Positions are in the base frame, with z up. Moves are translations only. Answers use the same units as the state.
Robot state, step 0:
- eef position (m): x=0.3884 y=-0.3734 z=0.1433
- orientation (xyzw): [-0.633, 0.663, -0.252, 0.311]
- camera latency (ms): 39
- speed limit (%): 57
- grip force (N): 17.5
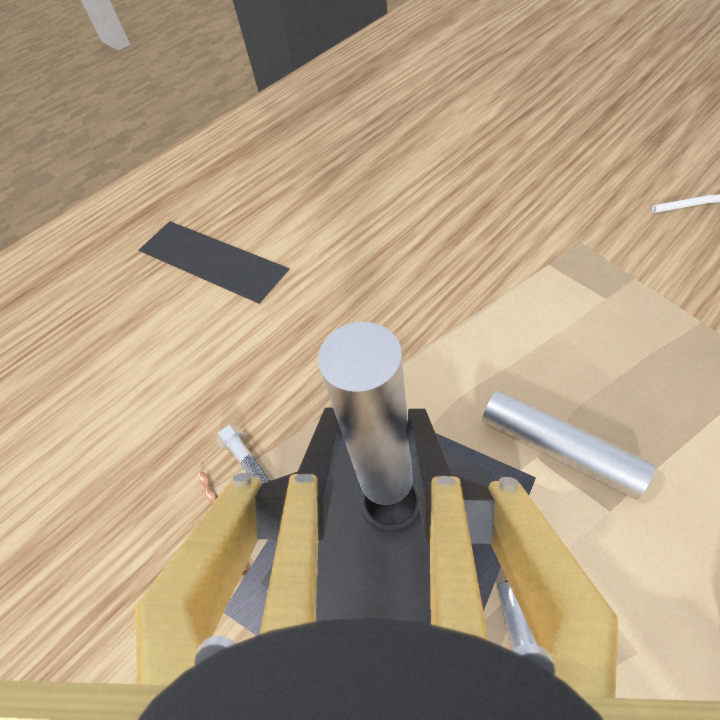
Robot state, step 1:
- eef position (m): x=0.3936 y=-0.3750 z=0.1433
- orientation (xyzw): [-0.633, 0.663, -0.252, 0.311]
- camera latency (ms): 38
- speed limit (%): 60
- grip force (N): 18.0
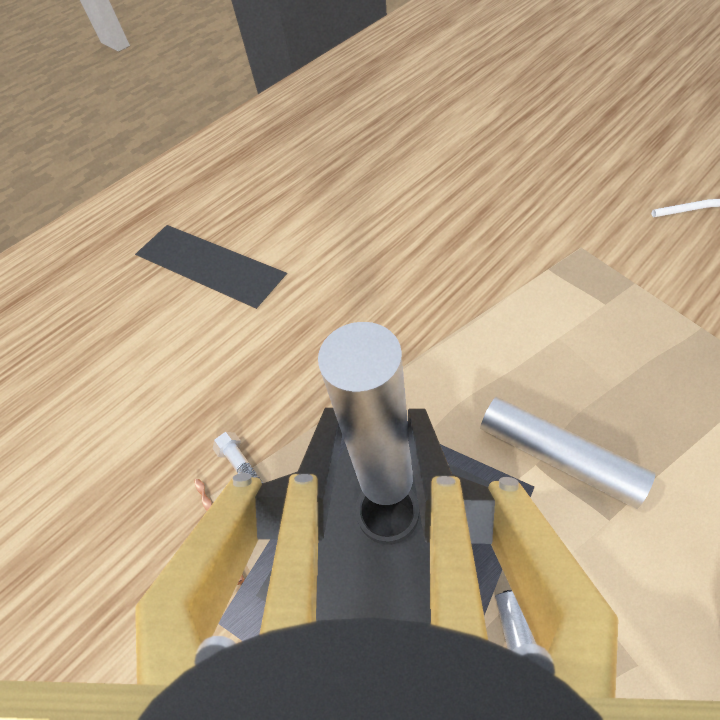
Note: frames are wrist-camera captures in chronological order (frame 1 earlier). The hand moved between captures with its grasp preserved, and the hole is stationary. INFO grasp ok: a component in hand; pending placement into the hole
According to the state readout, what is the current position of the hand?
x=0.3936 y=-0.3750 z=0.1433
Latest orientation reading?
[-0.633, 0.663, -0.252, 0.311]
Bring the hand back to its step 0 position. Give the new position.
x=0.3884 y=-0.3734 z=0.1433
